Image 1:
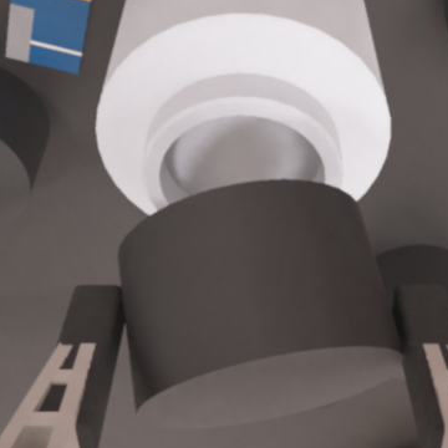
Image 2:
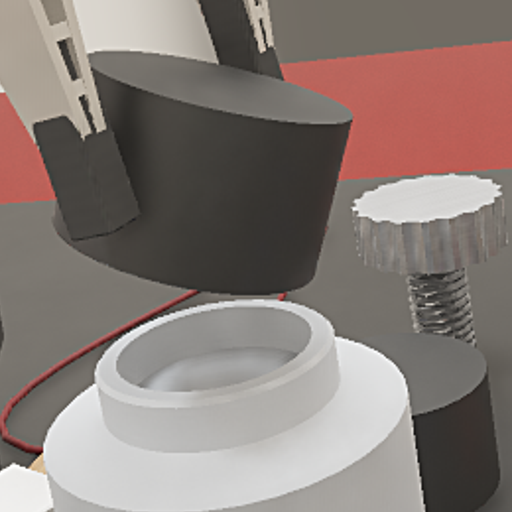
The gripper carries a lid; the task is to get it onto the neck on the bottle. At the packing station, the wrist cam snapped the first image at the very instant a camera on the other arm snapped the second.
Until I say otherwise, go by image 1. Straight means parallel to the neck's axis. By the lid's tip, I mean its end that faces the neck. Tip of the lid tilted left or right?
Left

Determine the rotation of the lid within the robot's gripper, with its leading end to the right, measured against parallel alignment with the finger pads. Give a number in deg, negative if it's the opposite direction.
-11

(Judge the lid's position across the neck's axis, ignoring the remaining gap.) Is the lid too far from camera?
No

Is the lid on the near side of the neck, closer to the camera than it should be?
Yes

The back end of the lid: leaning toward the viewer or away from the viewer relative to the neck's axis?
Away
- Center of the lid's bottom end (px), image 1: (240, 240)
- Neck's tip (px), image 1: (242, 181)
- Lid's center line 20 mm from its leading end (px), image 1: (259, 332)
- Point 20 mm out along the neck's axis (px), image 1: (241, 244)
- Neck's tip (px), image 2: (213, 345)
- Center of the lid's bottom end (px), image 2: (185, 244)
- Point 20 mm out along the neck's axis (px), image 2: (196, 249)
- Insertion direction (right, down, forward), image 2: [0.15, 0.97, 0.21]
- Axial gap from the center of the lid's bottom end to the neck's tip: 21.1 mm
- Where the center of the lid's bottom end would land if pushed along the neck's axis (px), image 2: (203, 345)
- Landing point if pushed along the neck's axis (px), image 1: (241, 173)

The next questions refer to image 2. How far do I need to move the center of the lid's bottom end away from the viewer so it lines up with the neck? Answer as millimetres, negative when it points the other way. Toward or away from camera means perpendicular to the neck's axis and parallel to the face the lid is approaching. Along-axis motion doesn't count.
-1.3

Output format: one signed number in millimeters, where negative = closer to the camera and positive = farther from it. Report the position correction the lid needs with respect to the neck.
-1.3

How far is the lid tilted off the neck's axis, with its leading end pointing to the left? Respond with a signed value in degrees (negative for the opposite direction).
22

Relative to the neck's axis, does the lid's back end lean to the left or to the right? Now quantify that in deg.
22 deg right
